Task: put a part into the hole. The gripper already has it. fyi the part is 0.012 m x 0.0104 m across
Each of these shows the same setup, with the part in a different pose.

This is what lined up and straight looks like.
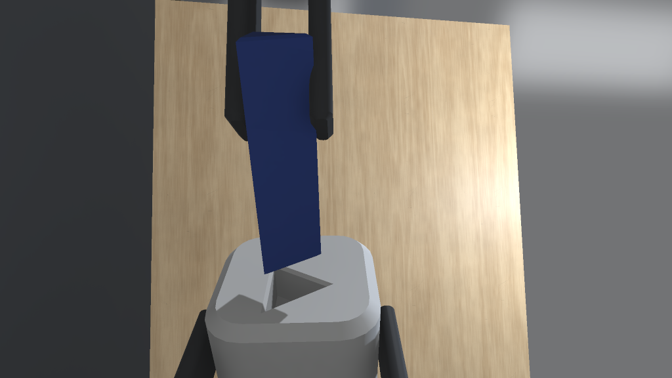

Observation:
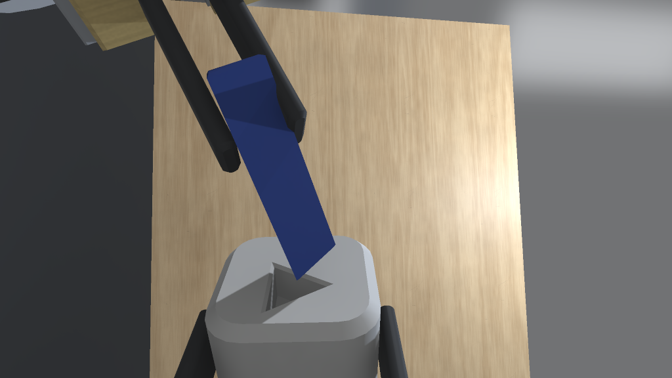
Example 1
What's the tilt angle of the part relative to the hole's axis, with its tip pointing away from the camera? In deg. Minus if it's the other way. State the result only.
-3

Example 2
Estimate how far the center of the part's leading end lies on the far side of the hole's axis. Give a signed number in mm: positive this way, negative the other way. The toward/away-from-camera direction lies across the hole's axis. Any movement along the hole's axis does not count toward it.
+3.0

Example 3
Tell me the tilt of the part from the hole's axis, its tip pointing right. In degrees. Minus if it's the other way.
+16
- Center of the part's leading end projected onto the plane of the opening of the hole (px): (307, 273)

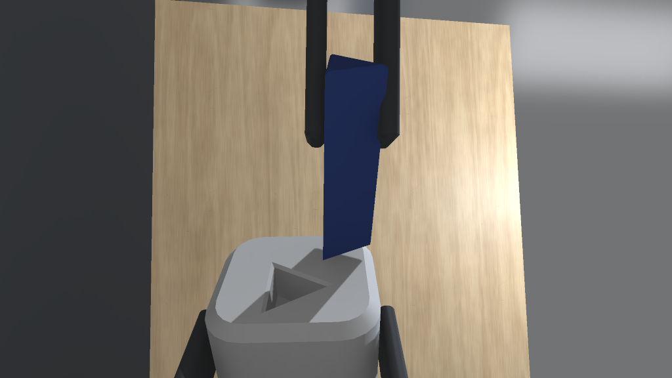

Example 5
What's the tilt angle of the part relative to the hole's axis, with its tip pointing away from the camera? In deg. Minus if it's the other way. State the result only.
+8

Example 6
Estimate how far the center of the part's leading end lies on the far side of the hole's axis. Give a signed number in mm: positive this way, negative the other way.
+10.2

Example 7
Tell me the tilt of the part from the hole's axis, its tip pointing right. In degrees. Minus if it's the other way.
-2
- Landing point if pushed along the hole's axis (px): (340, 252)

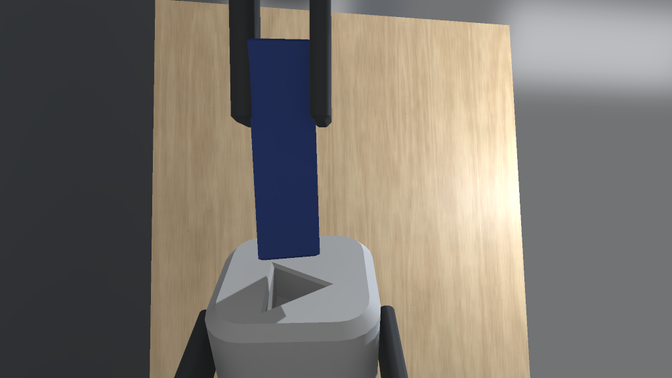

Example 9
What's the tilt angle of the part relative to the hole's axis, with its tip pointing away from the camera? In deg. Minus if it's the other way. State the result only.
-18

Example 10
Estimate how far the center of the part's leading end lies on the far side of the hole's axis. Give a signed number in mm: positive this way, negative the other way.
+1.8

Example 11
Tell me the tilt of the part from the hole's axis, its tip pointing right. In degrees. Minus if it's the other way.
-2
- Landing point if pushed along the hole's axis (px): (290, 279)

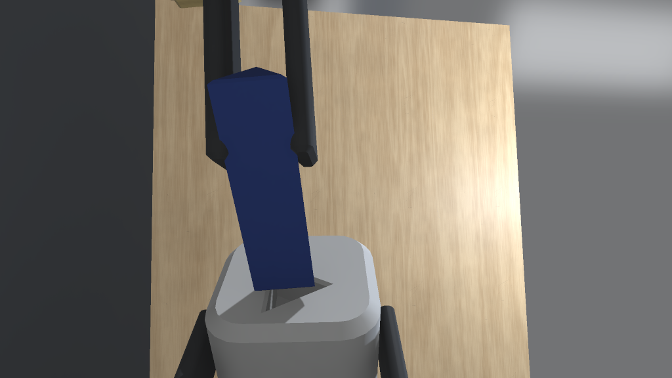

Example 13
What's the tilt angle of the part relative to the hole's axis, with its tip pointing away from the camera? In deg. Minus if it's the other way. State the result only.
0

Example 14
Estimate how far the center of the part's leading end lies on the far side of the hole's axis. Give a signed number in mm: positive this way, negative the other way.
0.0

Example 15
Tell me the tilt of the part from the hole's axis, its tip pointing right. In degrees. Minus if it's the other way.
+4
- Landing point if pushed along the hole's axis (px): (287, 285)
